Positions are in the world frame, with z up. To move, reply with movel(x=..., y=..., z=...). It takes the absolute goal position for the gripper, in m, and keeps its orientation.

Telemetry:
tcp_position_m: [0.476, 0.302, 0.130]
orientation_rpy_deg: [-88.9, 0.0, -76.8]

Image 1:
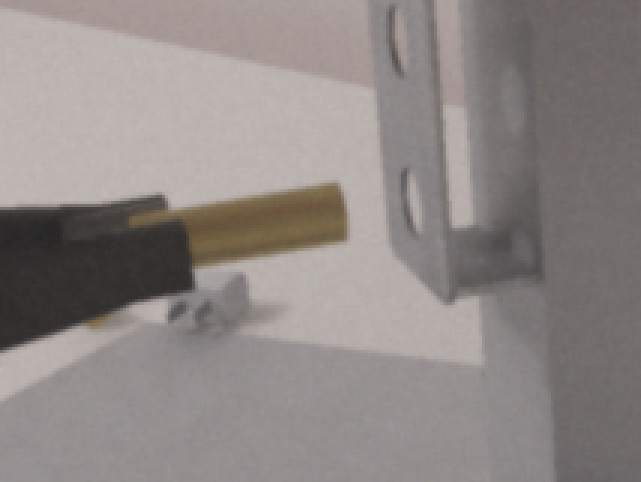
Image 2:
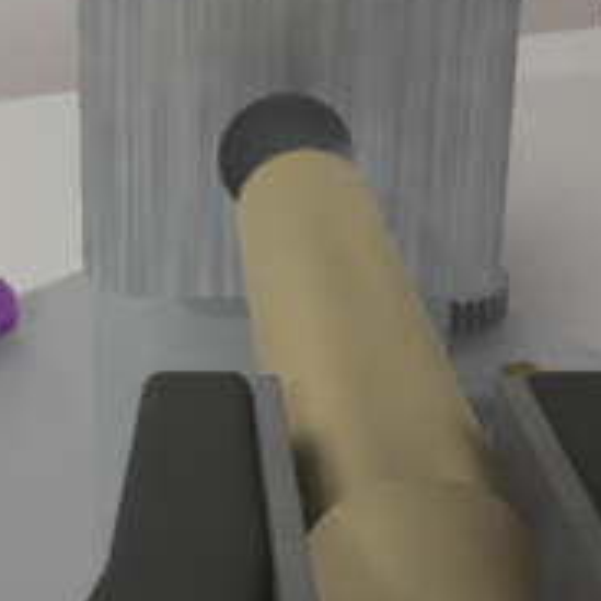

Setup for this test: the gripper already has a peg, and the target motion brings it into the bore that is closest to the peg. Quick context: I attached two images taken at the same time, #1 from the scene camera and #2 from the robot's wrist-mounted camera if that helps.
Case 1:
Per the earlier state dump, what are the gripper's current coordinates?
[0.476, 0.302, 0.130]
